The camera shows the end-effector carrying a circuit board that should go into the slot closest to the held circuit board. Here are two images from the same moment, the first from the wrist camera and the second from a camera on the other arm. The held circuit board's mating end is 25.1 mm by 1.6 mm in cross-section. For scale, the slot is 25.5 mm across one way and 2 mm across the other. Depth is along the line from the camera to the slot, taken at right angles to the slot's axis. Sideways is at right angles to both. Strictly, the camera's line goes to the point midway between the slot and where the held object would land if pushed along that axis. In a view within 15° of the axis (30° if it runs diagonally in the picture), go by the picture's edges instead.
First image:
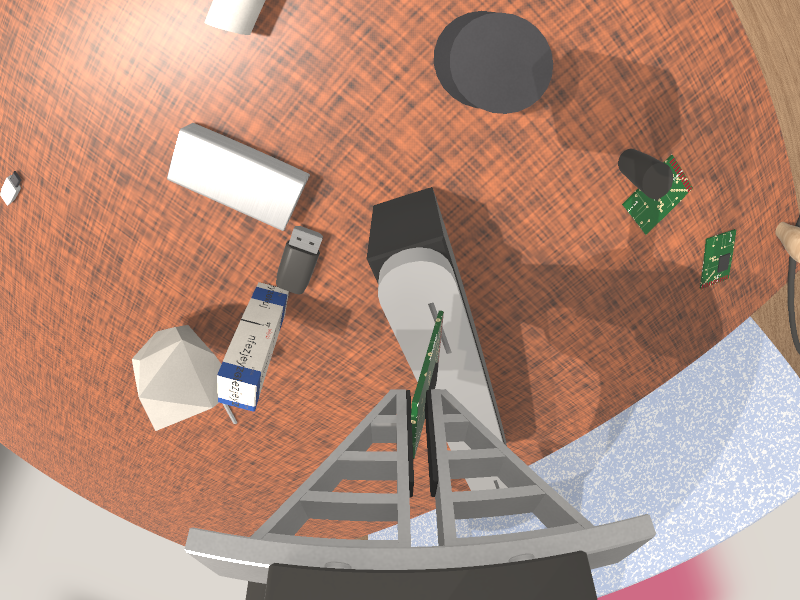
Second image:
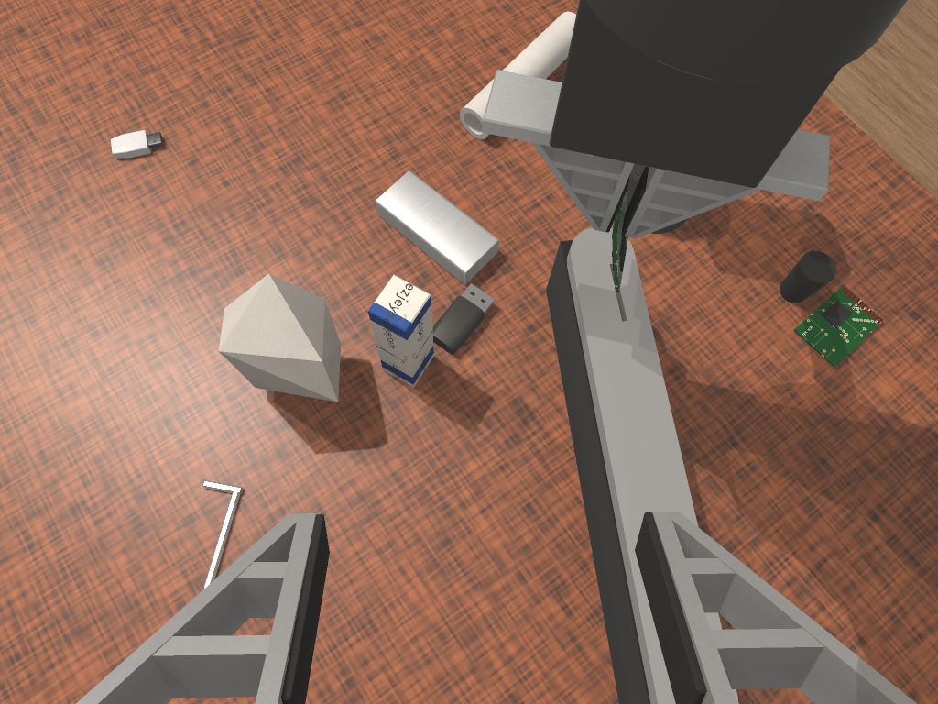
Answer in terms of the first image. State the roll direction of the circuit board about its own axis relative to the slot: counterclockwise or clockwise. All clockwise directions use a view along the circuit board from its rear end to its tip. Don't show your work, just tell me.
clockwise
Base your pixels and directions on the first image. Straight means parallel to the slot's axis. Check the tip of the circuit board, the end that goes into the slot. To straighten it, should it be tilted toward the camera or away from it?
Toward the camera
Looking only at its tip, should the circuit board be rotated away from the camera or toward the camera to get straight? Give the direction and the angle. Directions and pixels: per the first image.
Toward the camera, 4°
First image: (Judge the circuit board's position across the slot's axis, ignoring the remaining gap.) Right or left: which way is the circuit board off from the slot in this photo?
It's off to the left.
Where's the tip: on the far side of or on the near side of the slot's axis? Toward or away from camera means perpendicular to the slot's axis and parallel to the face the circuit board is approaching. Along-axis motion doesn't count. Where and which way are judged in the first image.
near side
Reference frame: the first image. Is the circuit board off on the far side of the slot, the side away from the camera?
No
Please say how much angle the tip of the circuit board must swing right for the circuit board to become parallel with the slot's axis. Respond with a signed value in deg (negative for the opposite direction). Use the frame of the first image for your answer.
-14
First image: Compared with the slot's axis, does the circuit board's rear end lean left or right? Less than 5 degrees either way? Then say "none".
left
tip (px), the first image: [438, 341]
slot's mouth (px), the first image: [440, 329]
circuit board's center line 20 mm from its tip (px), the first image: [426, 384]
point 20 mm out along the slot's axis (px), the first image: [446, 370]
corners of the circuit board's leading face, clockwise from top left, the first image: [438, 309], [444, 310], [438, 368], [433, 367]
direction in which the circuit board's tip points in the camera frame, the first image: [0.23, -0.56, 0.80]
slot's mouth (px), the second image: [618, 292]
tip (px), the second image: [621, 265]
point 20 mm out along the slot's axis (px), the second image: [630, 268]
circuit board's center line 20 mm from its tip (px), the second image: [620, 235]
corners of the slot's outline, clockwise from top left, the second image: [609, 264], [614, 263], [627, 320], [622, 321]
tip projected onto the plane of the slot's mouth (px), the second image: [614, 279]
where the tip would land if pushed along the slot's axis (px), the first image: [435, 318]
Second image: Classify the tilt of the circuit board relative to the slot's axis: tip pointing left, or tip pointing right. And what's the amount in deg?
15 degrees right
